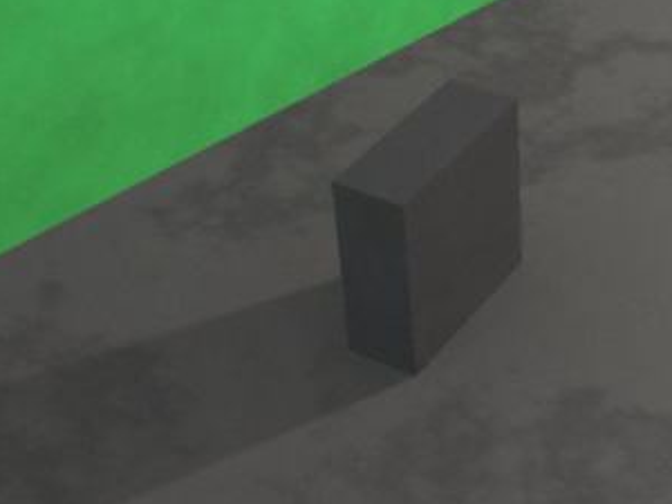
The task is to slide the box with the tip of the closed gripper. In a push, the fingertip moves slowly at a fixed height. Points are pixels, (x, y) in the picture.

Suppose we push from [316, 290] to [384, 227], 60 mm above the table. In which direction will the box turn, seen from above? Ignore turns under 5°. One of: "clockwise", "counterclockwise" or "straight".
straight
